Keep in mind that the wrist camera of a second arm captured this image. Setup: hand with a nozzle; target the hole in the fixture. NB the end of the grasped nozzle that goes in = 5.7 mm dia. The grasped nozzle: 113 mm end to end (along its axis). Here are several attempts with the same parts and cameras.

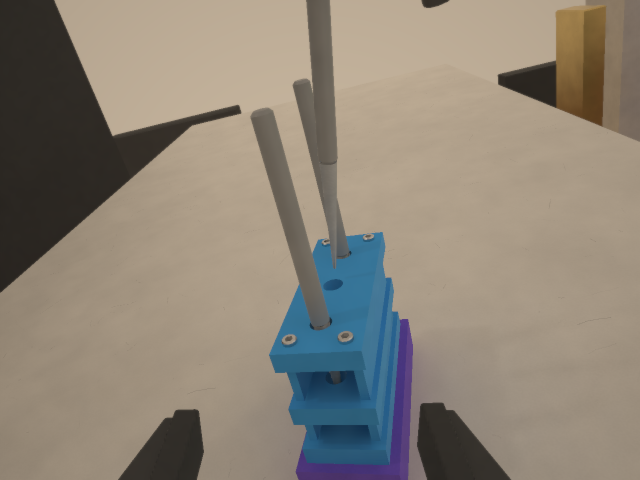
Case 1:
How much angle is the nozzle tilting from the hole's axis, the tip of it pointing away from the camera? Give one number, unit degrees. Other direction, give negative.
8

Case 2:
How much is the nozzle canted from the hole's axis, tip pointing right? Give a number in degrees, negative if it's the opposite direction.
-8

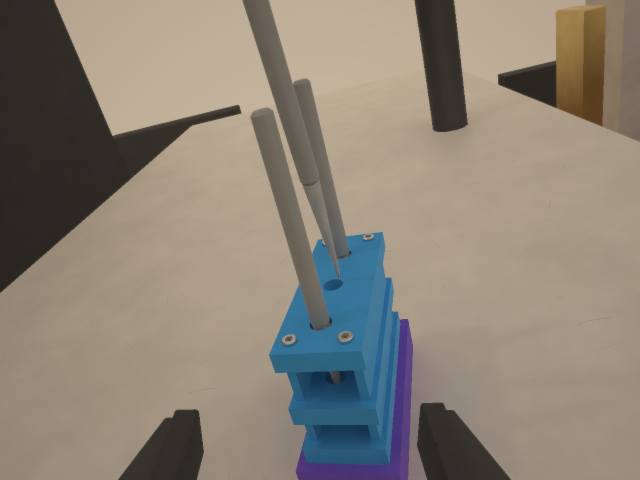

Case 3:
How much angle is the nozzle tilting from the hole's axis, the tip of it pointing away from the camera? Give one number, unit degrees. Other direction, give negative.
11

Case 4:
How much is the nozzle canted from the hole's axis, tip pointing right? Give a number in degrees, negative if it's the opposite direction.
2

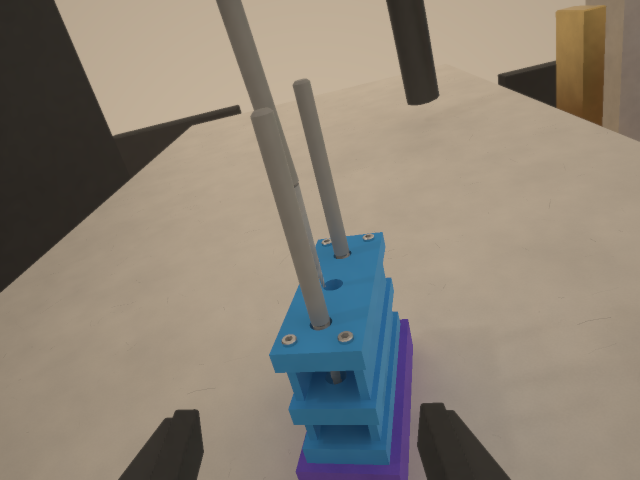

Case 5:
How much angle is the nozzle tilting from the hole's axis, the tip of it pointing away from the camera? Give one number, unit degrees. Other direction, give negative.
6

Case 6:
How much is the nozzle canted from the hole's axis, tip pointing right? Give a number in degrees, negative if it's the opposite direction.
3
